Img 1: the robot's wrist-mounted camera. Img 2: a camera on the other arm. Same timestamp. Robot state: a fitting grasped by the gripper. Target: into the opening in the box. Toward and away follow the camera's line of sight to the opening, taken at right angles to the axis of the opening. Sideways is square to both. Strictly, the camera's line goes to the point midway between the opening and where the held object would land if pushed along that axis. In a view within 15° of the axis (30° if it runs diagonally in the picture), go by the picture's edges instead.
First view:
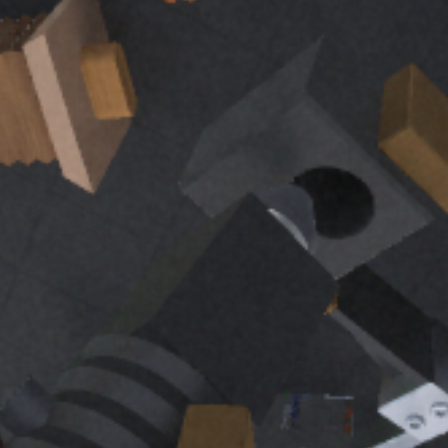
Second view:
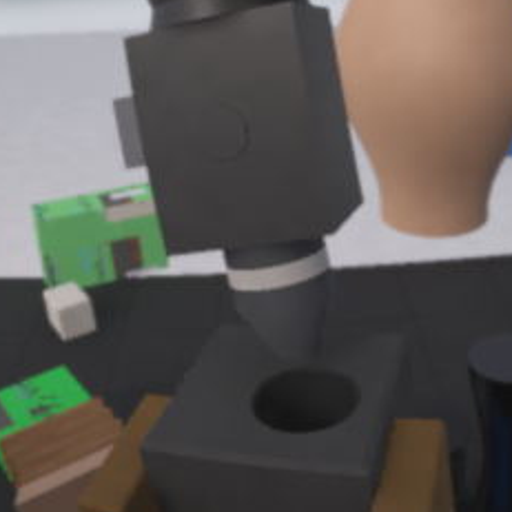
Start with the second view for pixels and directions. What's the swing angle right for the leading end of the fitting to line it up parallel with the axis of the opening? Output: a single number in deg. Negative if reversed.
-5
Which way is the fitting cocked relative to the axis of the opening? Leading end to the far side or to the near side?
Near side
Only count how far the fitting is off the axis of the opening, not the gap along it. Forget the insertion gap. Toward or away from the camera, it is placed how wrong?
Too far away from the camera
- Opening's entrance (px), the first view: [330, 203]
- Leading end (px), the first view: [295, 200]
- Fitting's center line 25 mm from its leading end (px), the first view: [234, 288]
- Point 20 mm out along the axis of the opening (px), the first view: [313, 276]
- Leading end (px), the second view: [300, 351]
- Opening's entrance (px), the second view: [305, 398]
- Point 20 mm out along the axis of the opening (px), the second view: [285, 281]
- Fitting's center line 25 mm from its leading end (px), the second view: [262, 195]
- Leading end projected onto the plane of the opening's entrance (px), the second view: [304, 373]
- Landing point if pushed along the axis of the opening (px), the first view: [299, 186]
